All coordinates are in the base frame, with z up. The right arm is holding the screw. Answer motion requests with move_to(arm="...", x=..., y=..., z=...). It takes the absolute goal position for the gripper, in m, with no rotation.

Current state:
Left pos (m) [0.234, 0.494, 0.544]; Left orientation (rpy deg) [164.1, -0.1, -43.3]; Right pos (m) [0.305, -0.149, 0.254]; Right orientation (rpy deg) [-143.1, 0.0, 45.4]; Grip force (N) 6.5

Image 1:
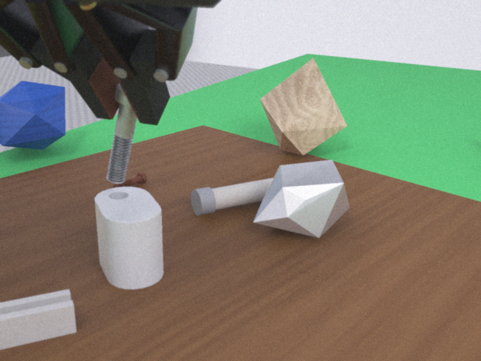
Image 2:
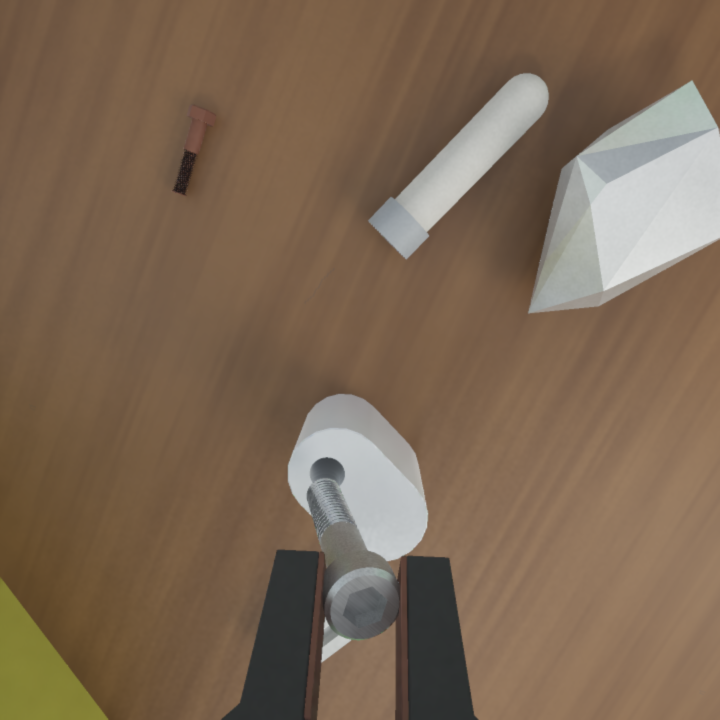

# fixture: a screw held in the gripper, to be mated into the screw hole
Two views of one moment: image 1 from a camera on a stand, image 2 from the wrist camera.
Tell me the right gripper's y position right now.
-0.149 m
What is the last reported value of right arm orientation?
[-143.1, 0.0, 45.4]
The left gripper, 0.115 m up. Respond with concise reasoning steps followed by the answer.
Now at [0.234, 0.494, 0.544]
Move by [0.000, 0.000, 0.115]
x: 0.234 + 0.000 = 0.234
y: 0.494 + 0.000 = 0.494
z: 0.544 + 0.115 = 0.659
So: move_to(arm="left", x=0.234, y=0.494, z=0.659)
